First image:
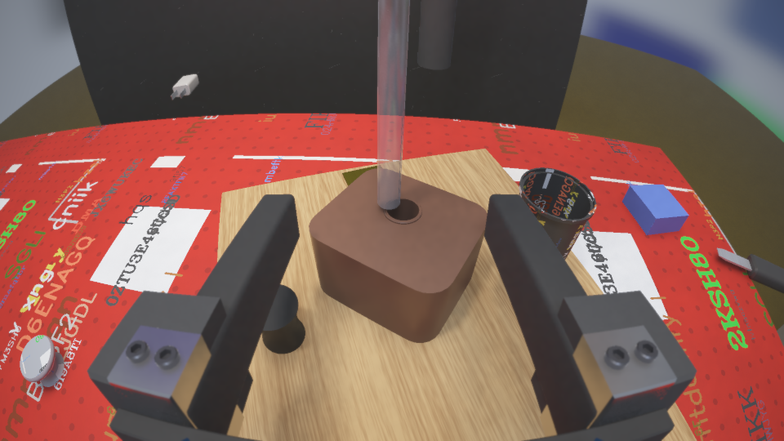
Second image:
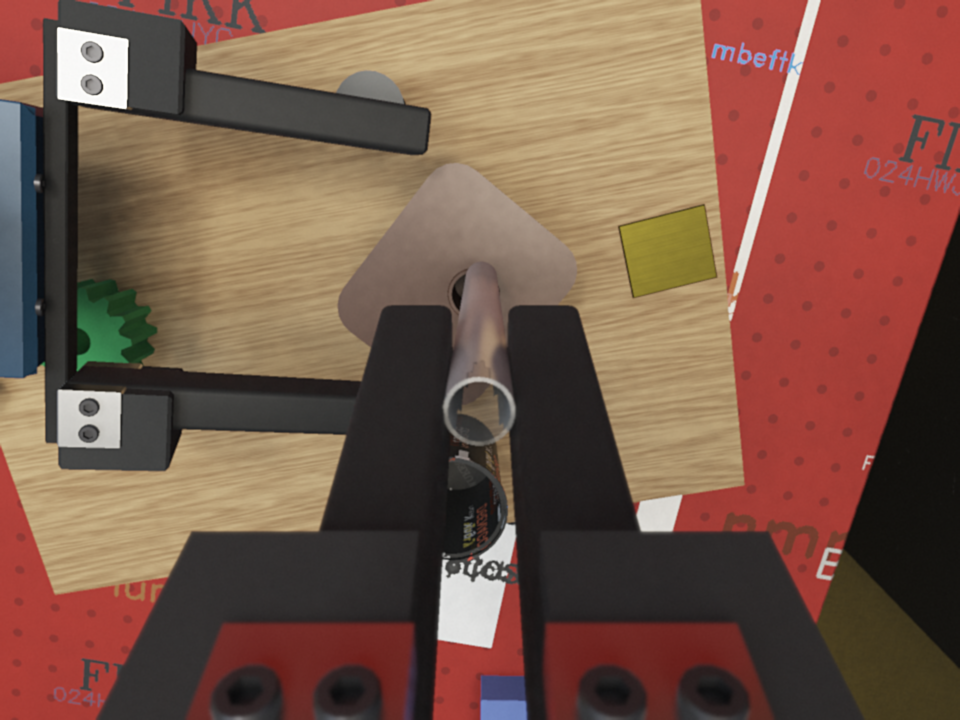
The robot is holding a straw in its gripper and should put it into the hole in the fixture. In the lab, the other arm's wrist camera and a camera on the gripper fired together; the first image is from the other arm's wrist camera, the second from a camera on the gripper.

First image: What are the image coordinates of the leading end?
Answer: [388, 201]
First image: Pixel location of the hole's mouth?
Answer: [402, 209]
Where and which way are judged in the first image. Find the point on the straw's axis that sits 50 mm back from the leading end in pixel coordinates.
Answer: [391, 106]
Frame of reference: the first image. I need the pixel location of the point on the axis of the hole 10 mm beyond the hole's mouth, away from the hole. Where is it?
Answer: [403, 193]
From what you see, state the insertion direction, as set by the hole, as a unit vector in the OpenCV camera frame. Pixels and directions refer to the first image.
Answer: [-0.02, 0.72, 0.69]
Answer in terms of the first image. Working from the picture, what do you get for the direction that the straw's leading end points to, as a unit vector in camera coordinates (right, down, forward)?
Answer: [-0.03, 0.72, 0.69]
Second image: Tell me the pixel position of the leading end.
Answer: [481, 277]
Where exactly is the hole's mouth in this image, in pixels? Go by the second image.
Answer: [473, 294]
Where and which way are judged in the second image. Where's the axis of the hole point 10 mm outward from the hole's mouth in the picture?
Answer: [473, 299]
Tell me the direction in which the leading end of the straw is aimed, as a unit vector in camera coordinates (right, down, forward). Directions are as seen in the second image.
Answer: [0.00, -0.25, 0.97]
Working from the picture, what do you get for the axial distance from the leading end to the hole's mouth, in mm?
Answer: 2.9 mm
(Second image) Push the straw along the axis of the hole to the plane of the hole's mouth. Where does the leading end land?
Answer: [481, 276]
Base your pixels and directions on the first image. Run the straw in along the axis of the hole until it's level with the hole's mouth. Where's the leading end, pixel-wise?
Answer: [388, 206]
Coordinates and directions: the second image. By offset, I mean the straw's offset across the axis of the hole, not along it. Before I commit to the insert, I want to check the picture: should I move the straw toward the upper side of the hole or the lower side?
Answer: Move it toward the lower side in the picture.
